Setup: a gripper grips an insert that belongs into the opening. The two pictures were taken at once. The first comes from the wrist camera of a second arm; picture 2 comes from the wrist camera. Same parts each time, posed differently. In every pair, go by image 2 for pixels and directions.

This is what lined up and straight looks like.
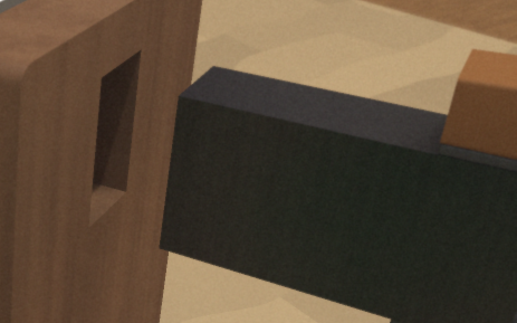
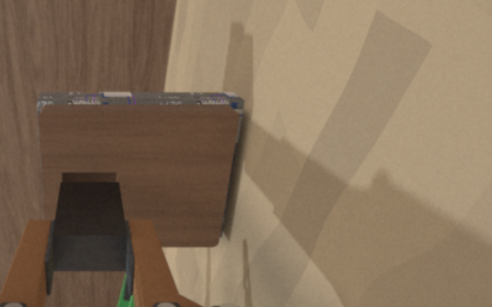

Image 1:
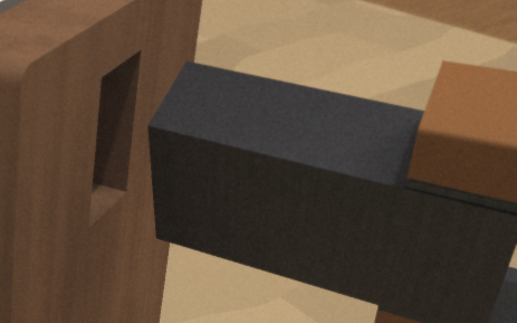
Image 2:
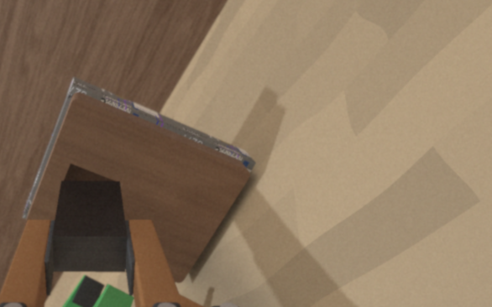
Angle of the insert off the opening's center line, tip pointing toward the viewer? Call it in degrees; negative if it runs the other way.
0
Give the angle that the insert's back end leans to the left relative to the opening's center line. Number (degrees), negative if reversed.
0
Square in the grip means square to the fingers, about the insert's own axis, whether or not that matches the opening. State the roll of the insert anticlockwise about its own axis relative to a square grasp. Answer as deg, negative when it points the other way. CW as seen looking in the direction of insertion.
0
